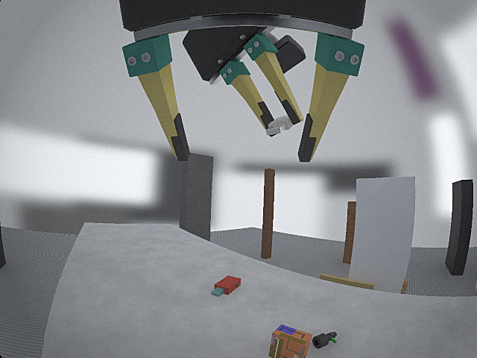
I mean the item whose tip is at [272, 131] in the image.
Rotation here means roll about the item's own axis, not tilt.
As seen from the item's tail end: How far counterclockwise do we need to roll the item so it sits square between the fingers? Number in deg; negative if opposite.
-17
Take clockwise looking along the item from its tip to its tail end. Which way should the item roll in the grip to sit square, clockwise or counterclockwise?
counterclockwise
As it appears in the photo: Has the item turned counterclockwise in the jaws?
no
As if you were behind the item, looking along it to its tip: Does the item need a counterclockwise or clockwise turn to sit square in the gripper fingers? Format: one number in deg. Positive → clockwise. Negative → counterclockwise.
+17
